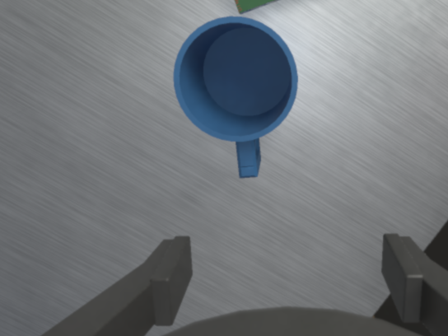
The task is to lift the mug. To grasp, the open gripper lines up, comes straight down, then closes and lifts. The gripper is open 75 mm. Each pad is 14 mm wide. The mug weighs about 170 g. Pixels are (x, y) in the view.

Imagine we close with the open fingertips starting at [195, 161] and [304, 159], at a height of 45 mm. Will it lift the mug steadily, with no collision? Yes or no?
Yes
